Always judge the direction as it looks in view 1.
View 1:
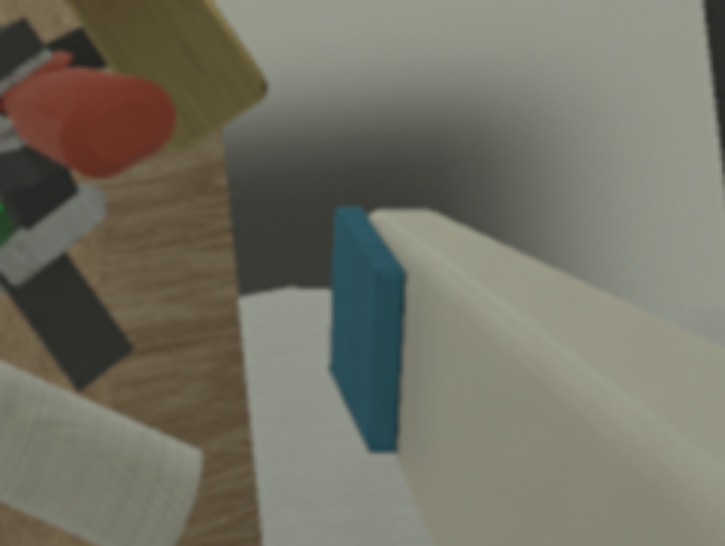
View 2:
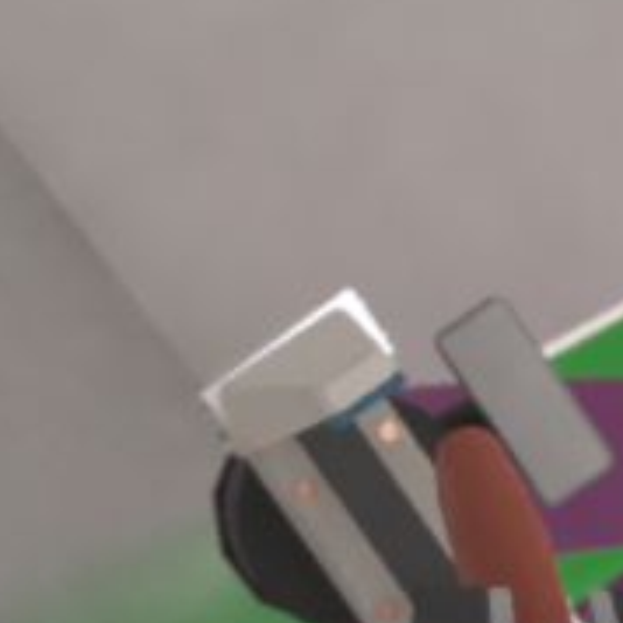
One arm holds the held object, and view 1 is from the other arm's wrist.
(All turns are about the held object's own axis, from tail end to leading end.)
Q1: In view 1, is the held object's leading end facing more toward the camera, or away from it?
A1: Toward

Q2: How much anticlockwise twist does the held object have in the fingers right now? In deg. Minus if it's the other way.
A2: -6
